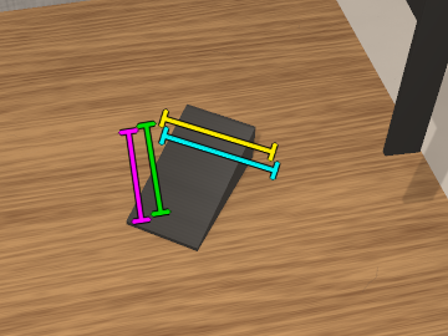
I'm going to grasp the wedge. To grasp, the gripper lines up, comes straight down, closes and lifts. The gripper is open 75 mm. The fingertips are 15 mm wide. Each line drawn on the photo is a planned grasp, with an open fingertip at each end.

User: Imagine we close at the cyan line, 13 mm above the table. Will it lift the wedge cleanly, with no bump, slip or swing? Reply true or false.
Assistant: true
